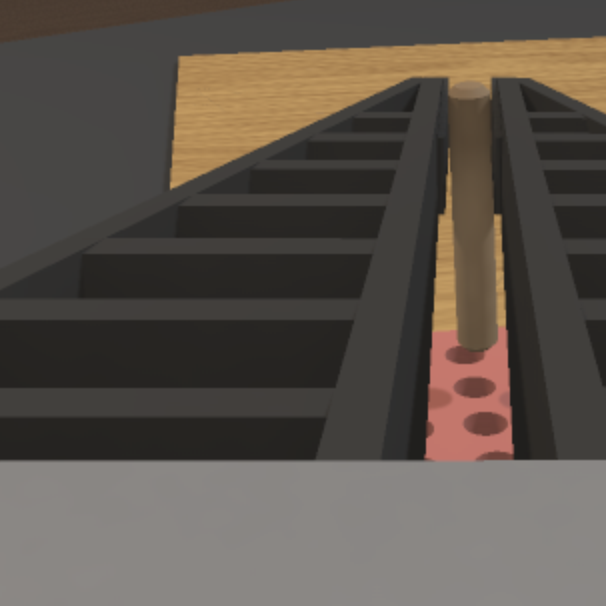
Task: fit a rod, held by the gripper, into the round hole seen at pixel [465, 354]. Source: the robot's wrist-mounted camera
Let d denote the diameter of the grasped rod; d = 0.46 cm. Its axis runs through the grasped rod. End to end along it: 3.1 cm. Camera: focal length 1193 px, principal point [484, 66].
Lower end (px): [477, 345]
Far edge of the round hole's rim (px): [465, 345]
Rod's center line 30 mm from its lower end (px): [468, 94]
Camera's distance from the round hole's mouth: 15.1 cm
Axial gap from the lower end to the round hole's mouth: 5.7 mm
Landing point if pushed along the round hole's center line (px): [477, 391]

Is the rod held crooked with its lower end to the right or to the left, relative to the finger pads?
Right

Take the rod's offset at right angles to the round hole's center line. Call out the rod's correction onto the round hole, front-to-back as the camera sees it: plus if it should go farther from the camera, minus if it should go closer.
+9.1 mm

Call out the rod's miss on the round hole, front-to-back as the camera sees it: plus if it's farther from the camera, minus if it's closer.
-9.1 mm

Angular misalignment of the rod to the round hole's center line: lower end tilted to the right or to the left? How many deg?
Right, 2 degrees

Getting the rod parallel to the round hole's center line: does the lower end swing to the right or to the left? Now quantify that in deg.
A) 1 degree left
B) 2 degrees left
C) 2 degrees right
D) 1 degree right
B

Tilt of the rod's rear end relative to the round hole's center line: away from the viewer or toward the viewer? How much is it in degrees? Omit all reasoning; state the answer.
Toward, 2 degrees

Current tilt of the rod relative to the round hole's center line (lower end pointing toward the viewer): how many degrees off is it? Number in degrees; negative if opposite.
-2
